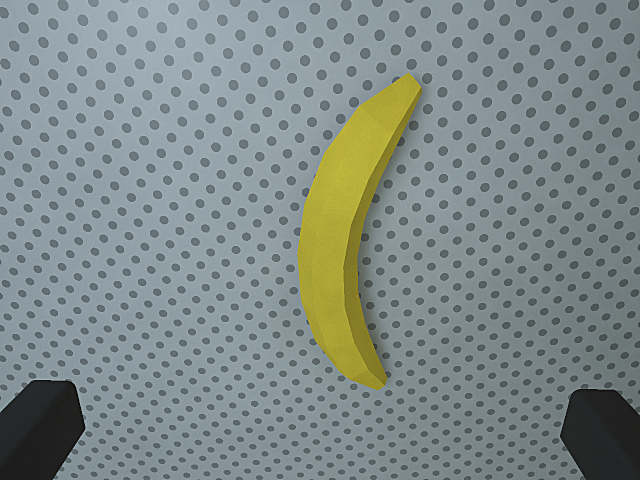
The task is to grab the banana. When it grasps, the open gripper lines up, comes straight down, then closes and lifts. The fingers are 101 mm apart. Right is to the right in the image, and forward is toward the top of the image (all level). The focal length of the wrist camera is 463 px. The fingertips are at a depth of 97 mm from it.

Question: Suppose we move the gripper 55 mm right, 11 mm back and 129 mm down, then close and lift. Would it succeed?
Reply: No.

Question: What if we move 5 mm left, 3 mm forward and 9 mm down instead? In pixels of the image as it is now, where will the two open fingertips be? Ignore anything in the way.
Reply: (76, 368) and (526, 375)

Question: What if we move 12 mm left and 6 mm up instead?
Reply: (4, 429) and (518, 438)

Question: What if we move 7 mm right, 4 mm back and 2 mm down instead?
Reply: (121, 416) and (589, 424)
